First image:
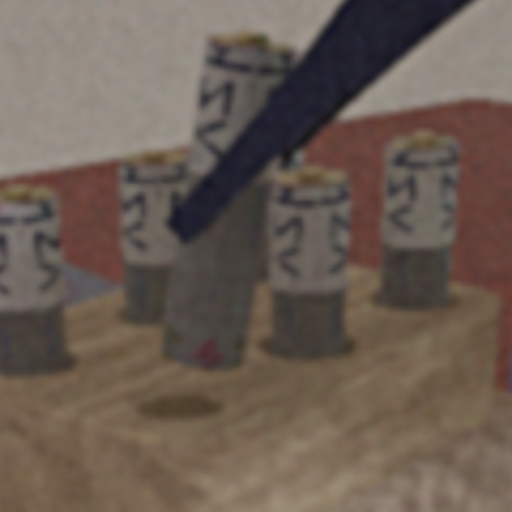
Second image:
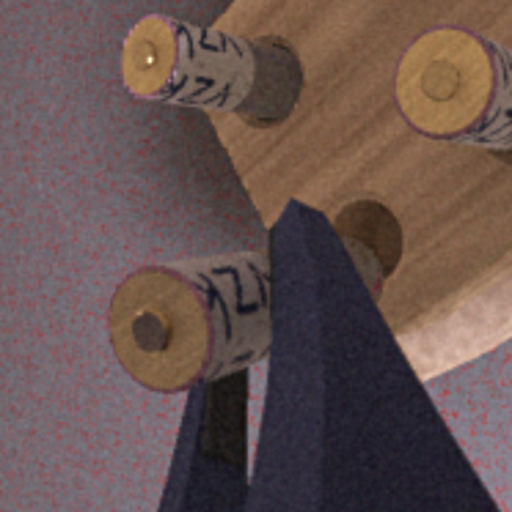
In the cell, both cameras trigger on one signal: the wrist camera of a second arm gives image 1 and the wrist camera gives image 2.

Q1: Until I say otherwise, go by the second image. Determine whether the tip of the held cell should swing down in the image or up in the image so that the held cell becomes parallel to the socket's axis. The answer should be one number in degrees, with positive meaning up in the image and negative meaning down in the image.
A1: -3

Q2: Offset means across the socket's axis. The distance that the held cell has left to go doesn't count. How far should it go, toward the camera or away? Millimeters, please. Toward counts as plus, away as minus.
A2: -1.7 mm

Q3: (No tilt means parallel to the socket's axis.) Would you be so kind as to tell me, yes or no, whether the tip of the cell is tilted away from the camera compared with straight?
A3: Yes

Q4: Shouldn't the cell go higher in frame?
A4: Yes
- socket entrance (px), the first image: x=180, y=401
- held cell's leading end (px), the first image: x=201, y=358
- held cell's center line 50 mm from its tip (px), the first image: x=251, y=41
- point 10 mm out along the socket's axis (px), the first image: x=179, y=345
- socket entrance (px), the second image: x=360, y=243
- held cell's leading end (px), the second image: x=343, y=279
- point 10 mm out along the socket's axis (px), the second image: x=328, y=245
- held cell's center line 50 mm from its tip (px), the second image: x=156, y=330
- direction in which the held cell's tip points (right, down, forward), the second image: [0.49, 0.13, 0.86]
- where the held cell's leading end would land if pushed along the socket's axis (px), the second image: x=372, y=275
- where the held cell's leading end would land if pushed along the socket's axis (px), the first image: x=202, y=409
